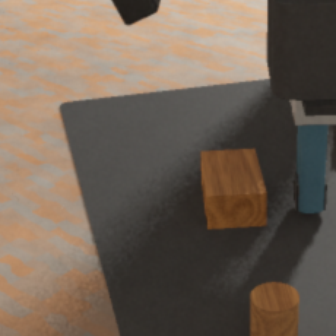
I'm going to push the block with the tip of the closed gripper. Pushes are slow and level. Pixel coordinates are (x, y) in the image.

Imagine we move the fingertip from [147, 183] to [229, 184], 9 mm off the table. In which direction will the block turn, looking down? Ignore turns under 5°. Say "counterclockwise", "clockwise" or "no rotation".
clockwise
